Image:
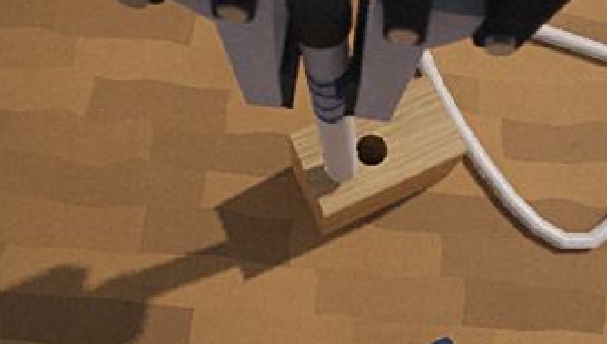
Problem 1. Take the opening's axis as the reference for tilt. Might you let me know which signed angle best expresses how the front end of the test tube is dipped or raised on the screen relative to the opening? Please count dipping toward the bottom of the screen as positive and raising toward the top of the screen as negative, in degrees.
+6°
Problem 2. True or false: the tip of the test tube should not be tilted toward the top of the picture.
False
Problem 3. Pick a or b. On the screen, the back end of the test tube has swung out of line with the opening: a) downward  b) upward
b
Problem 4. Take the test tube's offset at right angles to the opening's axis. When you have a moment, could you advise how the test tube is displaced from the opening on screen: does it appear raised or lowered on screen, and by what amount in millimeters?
Lowered, 7.5 mm
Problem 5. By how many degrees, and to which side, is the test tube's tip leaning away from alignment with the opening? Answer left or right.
5 degrees, right
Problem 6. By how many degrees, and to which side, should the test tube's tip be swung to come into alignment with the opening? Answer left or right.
5 degrees, left
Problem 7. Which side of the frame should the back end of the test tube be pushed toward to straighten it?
Right
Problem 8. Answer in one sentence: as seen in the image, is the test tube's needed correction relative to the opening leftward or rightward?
Its needed correction is rightward.
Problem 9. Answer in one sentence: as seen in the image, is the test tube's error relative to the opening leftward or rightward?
Its error is leftward.
